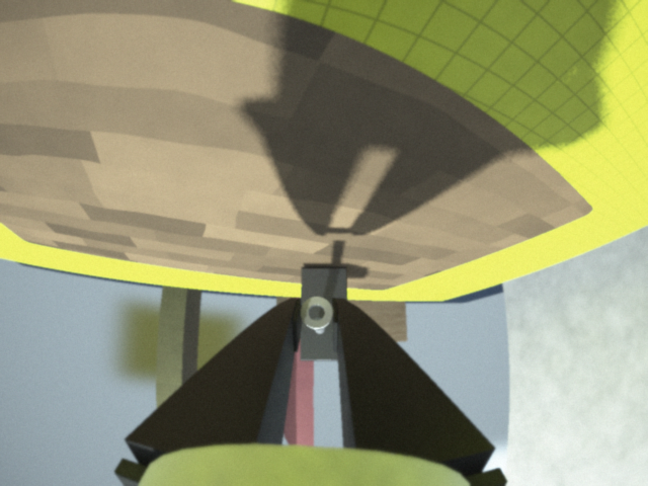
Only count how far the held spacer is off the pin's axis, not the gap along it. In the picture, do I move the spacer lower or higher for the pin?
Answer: Move it lower in the picture.

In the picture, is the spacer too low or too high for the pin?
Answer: It's too high in the picture.
